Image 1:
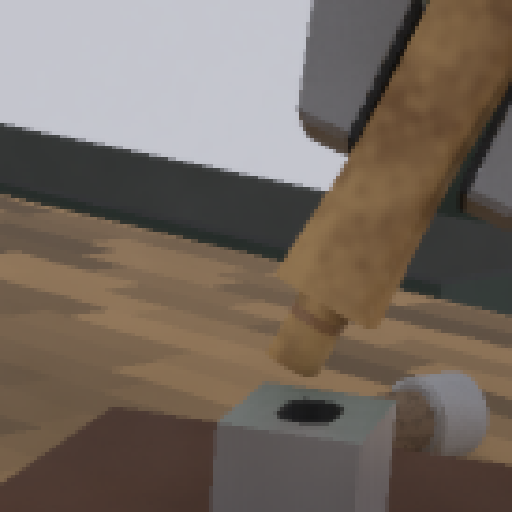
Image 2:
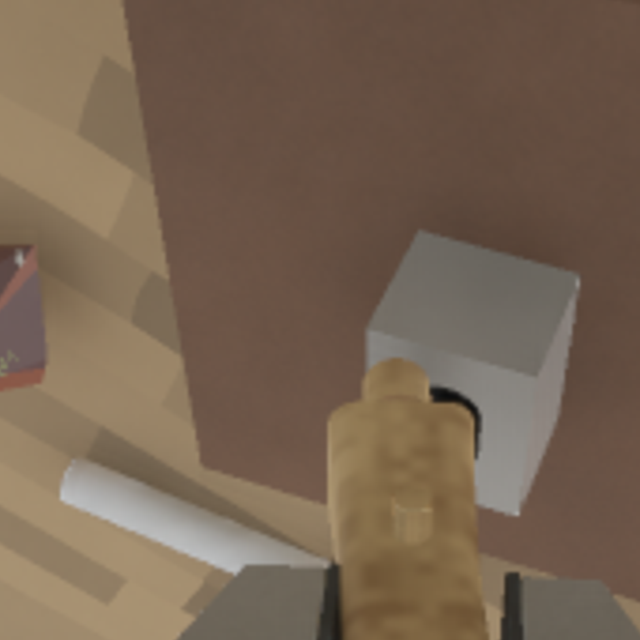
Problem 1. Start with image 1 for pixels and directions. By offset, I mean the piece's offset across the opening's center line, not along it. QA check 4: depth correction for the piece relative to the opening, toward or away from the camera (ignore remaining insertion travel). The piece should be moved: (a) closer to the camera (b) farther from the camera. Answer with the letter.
a
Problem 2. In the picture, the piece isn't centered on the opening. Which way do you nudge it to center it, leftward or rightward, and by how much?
Rightward, 2.5 mm
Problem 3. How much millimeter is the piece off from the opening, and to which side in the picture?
2.5 mm to the left
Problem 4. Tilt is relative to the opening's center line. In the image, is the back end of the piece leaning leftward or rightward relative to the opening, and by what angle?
Rightward, 24°
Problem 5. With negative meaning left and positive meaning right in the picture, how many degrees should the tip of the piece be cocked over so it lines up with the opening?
24°
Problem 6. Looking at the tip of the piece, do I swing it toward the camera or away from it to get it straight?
Away
